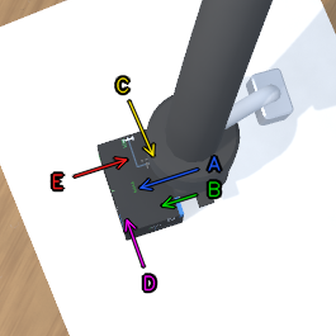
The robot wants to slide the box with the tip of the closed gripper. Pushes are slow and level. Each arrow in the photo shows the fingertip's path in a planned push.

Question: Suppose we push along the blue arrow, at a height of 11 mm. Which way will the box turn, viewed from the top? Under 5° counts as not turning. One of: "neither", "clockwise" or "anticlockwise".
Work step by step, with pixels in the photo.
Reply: The push goes from (197, 169) to (140, 187).
In the photo, it goes mostly left.
The center of mass is at (140, 184).
The push's line passes through the center of mass.
Pushing left, through the center of mass, slides it with almost no turn.
Answer: neither
